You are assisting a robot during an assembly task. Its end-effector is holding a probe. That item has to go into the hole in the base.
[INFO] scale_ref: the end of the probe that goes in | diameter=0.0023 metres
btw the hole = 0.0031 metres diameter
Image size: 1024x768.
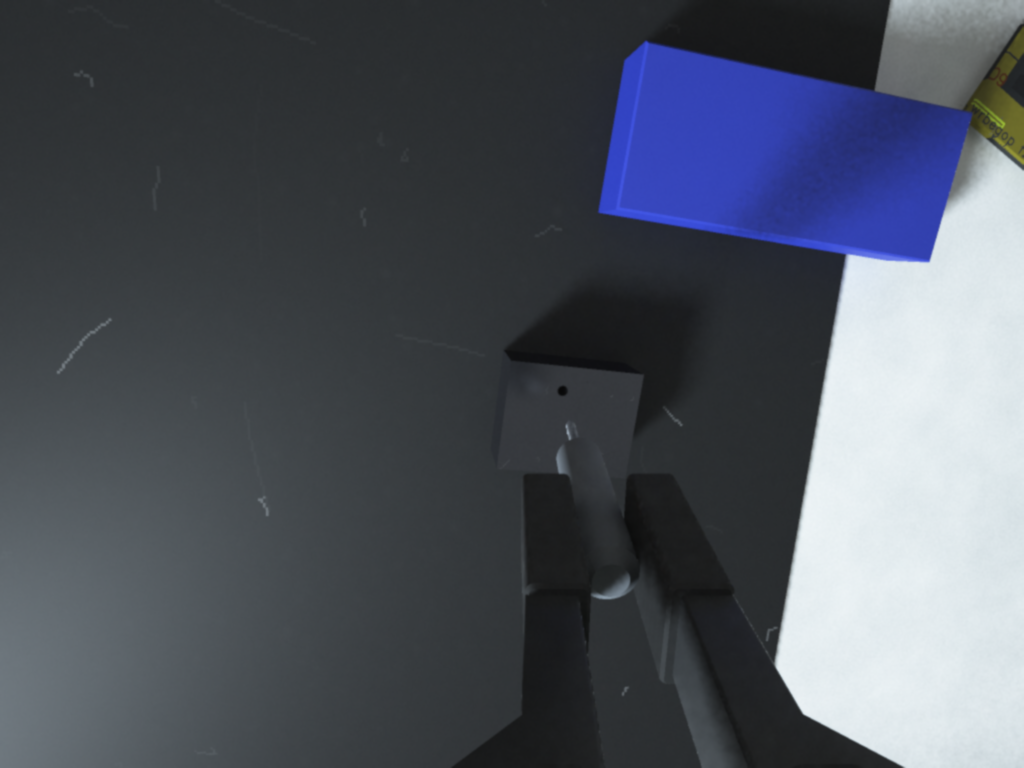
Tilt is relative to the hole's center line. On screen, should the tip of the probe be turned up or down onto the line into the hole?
down

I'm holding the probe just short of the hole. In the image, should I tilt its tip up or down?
Down

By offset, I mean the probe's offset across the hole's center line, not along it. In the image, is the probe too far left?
Yes

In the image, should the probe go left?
No

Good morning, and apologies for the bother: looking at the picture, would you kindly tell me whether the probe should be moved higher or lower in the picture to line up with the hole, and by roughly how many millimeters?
Higher, by 3.3 mm

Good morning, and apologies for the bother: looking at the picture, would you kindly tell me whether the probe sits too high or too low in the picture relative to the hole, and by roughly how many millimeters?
Too low, by 3.3 mm

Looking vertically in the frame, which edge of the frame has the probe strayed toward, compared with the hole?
The bottom edge

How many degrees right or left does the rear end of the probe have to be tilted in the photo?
7° right.

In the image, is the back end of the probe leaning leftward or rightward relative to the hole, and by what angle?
Leftward, 7°
